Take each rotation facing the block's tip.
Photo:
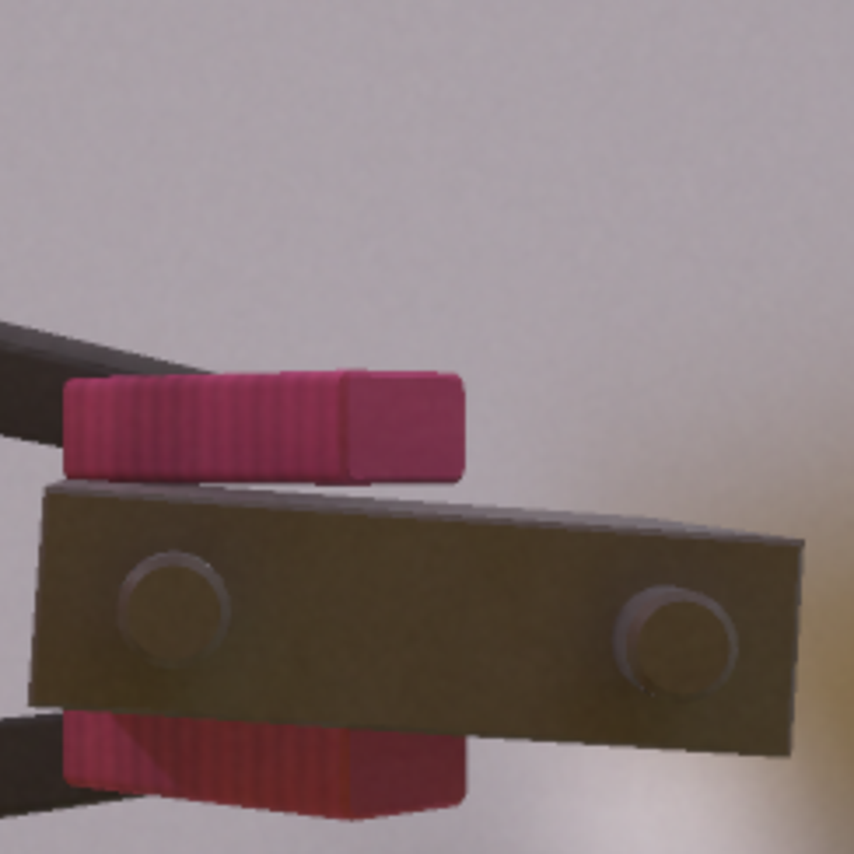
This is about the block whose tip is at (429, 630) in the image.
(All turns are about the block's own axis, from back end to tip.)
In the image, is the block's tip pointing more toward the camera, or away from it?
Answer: Toward

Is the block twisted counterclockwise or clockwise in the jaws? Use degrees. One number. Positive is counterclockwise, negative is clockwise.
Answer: -4
